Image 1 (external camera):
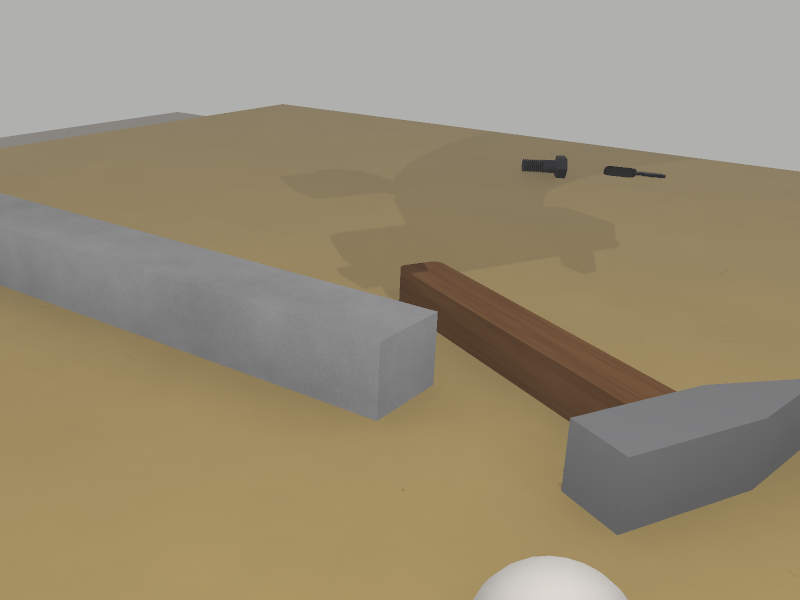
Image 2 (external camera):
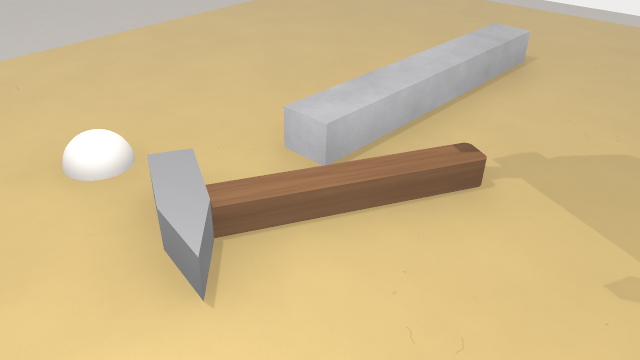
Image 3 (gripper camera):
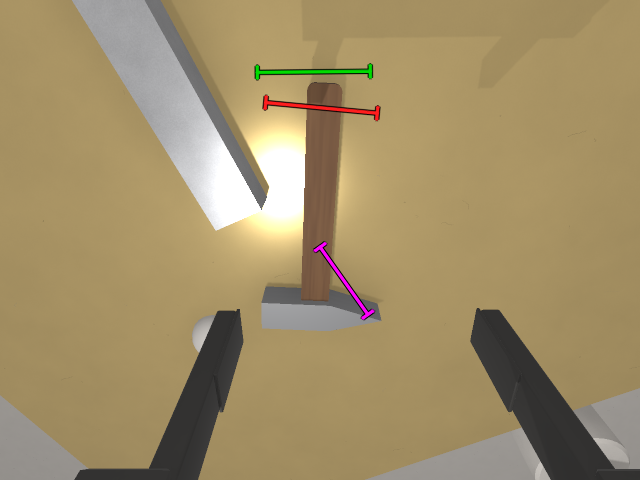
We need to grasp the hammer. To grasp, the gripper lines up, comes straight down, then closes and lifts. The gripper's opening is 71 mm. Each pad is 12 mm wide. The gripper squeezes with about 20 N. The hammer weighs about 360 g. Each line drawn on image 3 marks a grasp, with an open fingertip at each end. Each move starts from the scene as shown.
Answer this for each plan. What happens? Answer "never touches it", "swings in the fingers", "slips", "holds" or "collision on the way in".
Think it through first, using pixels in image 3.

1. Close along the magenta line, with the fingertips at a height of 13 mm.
Open fingertips: (320, 247) and (367, 314)
Way in: a finger hits the hammer at (376, 319).
Answer: collision on the way in

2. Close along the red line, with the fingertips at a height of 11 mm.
Open fingertips: (265, 102) and (377, 113)
Way in: clear.
The fingers overlap it by 6 mm from their tips.
Width at the pads: 21 mm
Once gripped, the pads press on it head-on.
Weight: about 360 g
Center of mass: (311, 299), 144 mm horizontally from the middle of where it's gripped
That's more twist than the pads can resist.
Answer: swings in the fingers
